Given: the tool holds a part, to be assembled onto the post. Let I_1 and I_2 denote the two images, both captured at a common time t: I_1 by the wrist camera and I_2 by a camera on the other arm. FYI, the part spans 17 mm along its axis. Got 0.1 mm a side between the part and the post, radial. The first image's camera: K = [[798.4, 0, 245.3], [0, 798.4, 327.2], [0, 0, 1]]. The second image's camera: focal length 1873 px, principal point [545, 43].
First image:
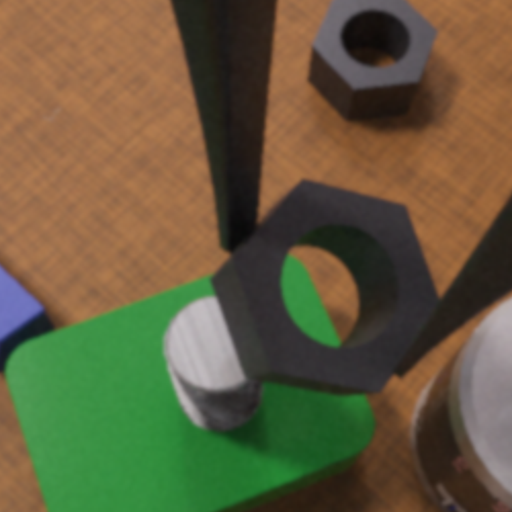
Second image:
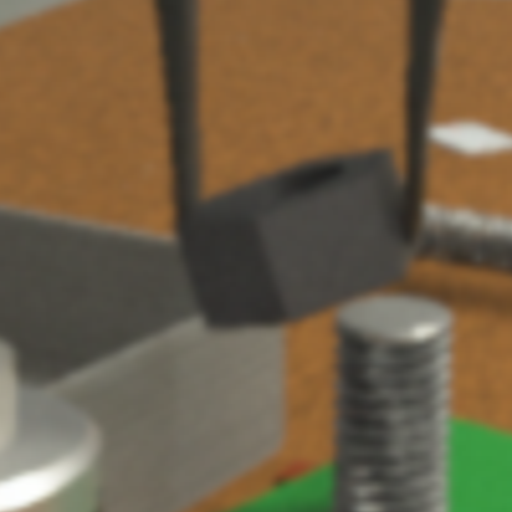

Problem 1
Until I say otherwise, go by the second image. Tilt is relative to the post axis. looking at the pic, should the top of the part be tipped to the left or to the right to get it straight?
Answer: right
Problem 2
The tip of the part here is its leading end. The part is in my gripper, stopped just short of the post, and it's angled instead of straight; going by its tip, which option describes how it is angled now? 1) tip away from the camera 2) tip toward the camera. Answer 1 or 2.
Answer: 2
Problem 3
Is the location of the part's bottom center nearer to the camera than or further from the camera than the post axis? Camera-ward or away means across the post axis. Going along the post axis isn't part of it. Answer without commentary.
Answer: nearer
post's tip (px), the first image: [216, 342]
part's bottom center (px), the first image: [306, 301]
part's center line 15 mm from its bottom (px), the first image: [336, 287]
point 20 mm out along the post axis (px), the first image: [213, 305]
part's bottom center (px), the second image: [317, 287]
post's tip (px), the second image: [393, 314]
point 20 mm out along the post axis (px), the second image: [395, 197]
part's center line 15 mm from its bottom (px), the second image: [288, 198]
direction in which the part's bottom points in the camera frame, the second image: [0.28, 0.95, 0.15]
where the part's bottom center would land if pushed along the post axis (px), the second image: [316, 339]
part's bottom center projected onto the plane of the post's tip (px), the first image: [302, 316]
